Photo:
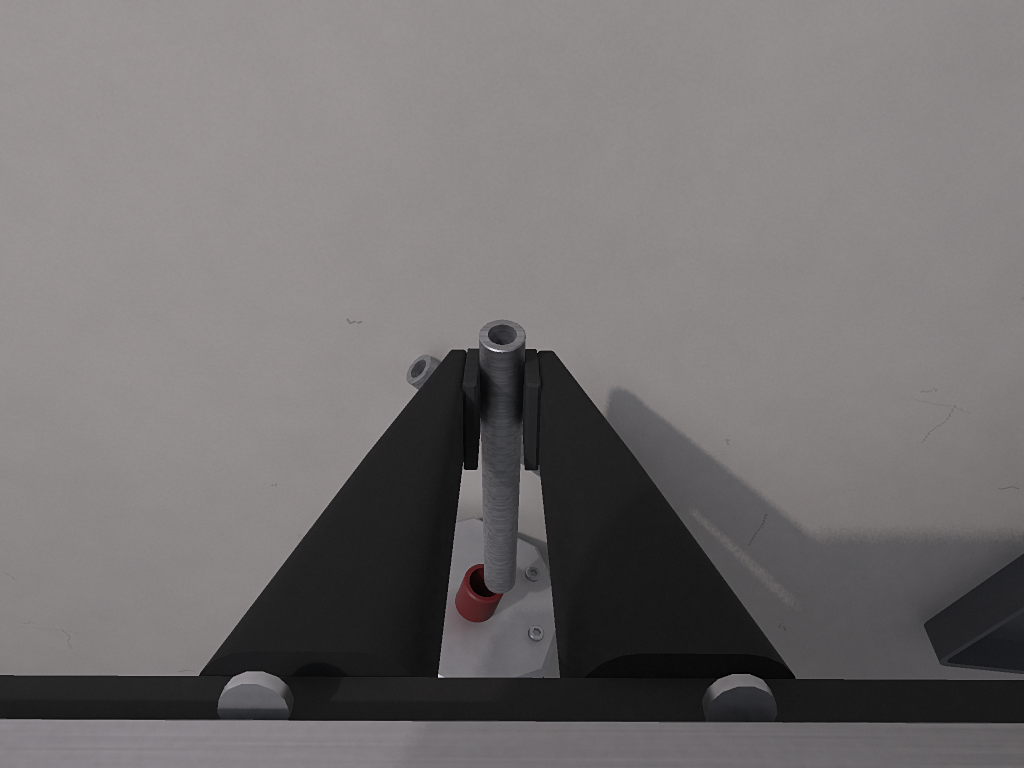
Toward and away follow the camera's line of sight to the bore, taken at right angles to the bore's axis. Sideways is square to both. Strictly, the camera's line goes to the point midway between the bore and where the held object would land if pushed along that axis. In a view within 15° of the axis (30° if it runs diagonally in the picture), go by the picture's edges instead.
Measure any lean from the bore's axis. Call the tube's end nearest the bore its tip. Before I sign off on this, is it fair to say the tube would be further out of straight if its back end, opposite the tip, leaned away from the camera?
No

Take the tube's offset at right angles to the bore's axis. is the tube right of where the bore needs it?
yes

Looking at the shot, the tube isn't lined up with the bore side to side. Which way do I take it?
Left

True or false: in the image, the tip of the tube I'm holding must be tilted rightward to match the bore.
False
